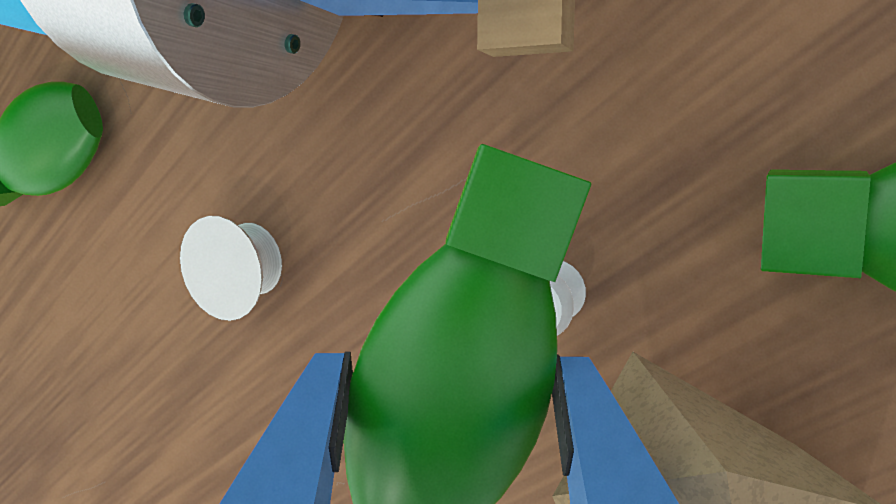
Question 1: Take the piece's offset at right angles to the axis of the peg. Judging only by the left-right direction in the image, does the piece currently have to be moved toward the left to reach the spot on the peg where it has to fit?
Yes
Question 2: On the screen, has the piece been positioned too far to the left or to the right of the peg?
It has been positioned too far to the right.
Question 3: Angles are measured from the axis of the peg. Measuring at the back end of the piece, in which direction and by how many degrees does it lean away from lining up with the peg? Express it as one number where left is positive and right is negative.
+18.5°
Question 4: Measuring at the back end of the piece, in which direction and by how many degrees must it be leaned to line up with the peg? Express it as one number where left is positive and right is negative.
-18.5°
